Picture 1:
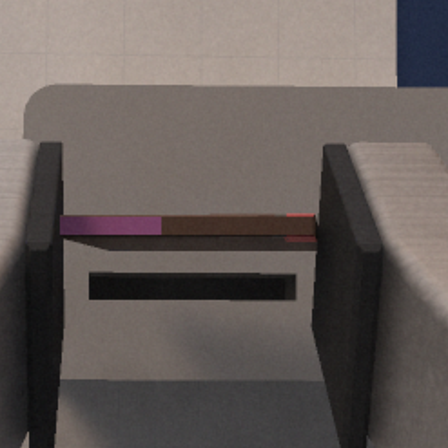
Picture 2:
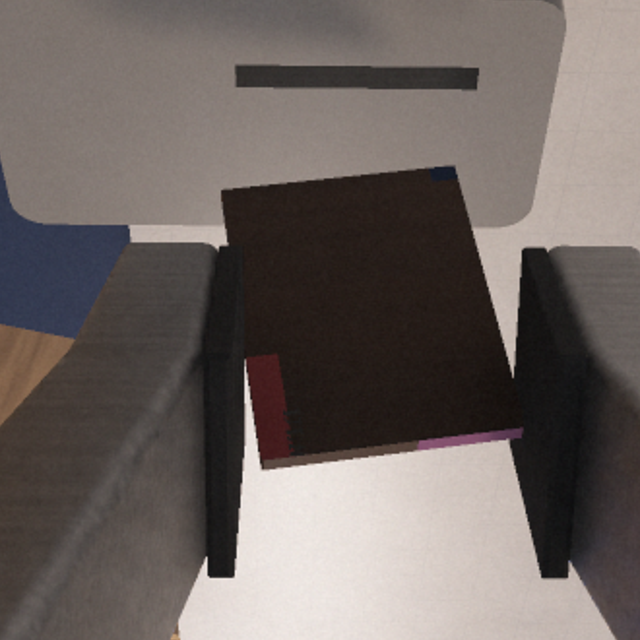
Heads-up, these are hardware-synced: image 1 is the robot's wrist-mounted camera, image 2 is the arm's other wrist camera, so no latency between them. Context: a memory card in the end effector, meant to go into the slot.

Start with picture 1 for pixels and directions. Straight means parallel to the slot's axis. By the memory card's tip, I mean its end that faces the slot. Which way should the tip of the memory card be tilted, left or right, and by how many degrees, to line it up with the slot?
Left, 9 degrees
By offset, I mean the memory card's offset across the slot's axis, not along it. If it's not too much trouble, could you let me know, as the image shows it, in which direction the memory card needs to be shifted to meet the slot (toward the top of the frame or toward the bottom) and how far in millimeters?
Toward the bottom of the frame, 4.7 mm
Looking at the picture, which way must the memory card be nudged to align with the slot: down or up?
Down
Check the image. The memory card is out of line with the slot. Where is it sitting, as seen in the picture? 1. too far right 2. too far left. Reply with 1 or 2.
1
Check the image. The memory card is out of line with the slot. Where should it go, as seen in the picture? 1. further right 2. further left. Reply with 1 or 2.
2
